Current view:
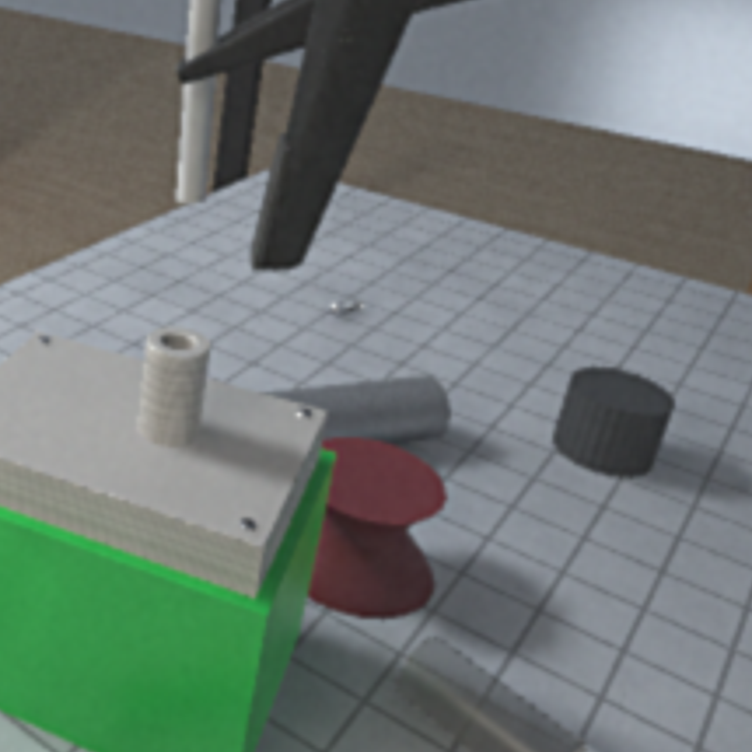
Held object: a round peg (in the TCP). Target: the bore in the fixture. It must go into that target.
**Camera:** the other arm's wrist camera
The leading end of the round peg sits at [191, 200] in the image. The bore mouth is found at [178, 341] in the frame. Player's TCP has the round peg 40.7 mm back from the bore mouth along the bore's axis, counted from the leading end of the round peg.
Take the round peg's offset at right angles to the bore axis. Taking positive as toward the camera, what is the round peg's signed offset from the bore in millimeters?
+3.4 mm

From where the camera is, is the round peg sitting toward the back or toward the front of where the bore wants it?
front

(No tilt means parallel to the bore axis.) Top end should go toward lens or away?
toward
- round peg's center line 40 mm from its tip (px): [203, 31]
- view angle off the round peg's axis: 75°
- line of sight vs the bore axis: 62°
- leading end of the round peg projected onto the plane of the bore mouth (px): [174, 346]
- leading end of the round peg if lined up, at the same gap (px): [195, 195]
